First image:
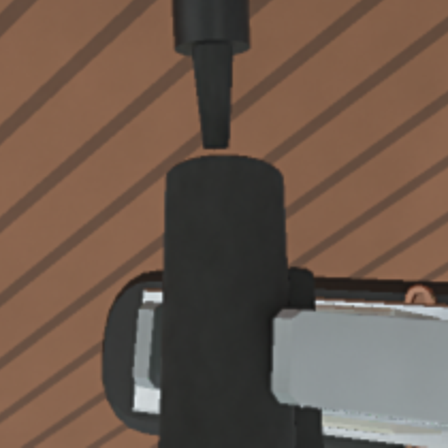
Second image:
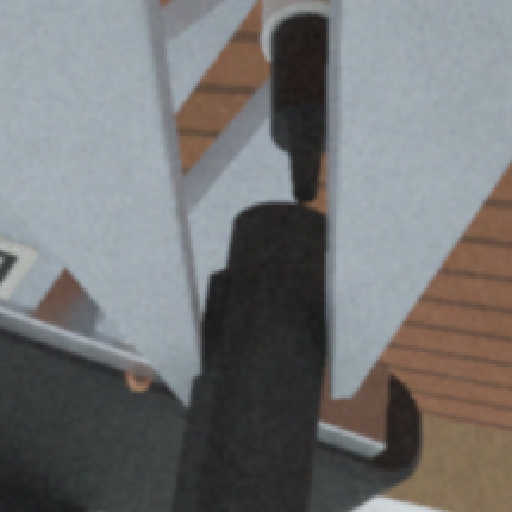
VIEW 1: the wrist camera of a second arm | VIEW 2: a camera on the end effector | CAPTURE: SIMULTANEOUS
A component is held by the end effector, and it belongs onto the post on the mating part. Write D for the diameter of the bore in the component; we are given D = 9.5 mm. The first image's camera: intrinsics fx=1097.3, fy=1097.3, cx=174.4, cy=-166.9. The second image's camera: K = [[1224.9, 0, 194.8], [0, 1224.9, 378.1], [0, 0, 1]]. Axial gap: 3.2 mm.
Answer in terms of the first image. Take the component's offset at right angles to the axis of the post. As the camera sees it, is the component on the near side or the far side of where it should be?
the near side

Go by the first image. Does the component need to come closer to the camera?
No.

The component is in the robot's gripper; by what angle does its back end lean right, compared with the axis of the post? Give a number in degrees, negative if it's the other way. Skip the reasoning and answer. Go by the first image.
-2

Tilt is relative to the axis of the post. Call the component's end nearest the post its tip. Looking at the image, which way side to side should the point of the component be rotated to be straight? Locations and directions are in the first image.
Left

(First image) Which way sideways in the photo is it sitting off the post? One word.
right

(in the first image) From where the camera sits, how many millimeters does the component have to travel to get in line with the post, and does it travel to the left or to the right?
0.7 mm, to the left

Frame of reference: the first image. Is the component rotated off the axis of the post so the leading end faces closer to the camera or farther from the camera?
farther

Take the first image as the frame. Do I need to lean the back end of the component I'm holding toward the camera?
No.
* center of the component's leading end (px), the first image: [224, 176]
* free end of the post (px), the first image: [216, 147]
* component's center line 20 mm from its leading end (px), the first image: [226, 402]
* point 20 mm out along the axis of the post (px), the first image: [225, 367]
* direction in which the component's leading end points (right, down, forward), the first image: [0.02, -0.78, 0.63]
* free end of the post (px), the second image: [304, 195]
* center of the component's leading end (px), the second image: [286, 228]
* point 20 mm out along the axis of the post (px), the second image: [302, 342]
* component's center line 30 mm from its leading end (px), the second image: [250, 496]
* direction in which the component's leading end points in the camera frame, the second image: [0.15, -0.91, 0.38]
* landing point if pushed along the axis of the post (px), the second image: [287, 207]
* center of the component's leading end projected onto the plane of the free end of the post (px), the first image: [223, 143]

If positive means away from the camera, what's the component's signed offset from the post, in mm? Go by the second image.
+1.9 mm

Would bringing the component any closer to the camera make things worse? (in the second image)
No

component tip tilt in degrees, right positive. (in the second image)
5
